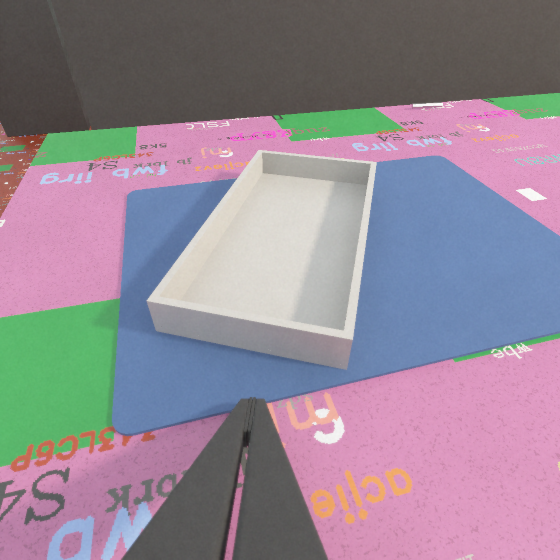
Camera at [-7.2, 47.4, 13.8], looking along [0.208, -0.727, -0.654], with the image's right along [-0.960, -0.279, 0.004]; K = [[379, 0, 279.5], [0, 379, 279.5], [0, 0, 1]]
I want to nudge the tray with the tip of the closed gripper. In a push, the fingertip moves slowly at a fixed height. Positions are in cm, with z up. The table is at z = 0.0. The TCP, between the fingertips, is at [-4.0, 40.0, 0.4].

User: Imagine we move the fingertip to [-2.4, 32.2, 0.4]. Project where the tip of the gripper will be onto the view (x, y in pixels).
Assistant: [273, 273]

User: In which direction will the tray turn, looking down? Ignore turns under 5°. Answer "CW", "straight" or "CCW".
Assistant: straight

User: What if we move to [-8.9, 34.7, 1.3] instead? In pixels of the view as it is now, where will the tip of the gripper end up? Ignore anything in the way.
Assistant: [393, 319]

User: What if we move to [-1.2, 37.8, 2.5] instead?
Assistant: [204, 312]
